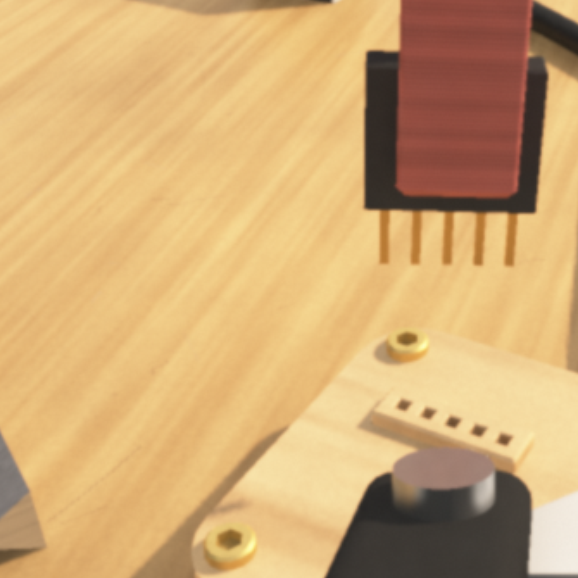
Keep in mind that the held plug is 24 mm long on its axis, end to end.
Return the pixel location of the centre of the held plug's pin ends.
(446, 262)
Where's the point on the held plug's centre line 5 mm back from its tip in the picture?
(448, 223)
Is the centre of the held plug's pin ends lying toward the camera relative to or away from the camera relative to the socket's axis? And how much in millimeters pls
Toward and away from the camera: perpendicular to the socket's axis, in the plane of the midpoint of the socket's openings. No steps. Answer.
0 mm
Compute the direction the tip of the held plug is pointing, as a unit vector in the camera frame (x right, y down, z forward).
[-0.07, 0.86, 0.50]
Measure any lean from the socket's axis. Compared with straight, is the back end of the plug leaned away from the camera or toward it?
Away from the camera
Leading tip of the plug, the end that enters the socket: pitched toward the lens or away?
Toward the lens
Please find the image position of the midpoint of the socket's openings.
(452, 421)
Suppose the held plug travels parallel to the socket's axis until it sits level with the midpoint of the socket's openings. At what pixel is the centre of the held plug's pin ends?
(449, 420)
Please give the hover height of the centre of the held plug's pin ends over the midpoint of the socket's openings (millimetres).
24 mm
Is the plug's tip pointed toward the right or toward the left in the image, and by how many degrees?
Toward the left, 3.5°
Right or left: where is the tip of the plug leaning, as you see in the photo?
left
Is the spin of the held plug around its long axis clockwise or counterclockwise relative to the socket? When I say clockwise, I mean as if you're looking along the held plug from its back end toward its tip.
counterclockwise
